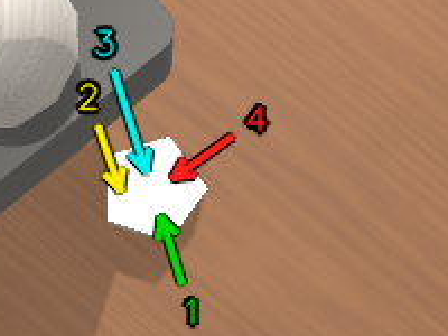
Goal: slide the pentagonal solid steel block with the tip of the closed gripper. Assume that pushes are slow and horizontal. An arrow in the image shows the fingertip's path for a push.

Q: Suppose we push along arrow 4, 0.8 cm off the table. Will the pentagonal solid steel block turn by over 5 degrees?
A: No
